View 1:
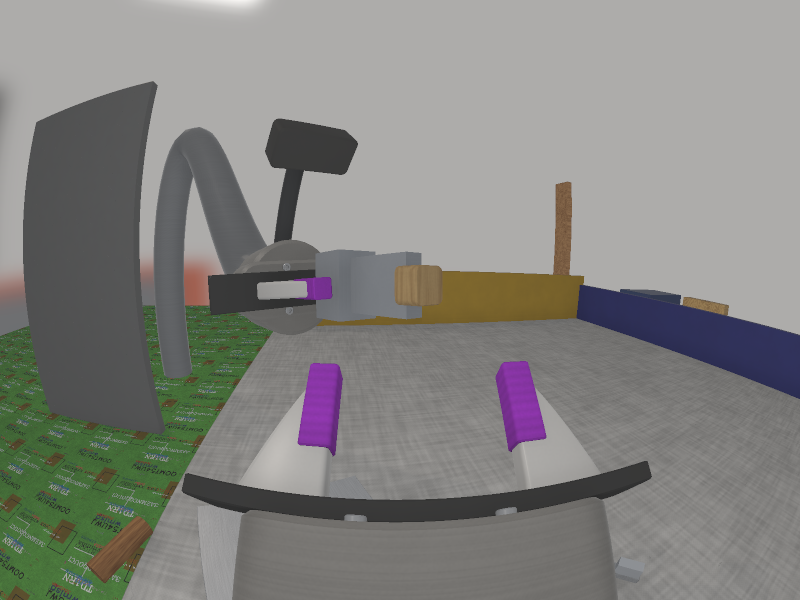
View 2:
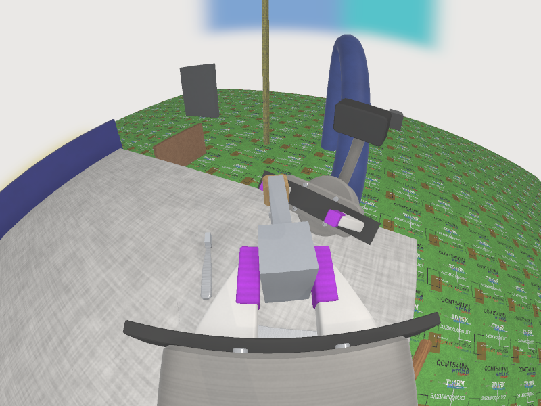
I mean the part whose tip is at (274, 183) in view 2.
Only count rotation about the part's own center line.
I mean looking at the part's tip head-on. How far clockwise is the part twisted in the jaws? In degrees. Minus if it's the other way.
2.7
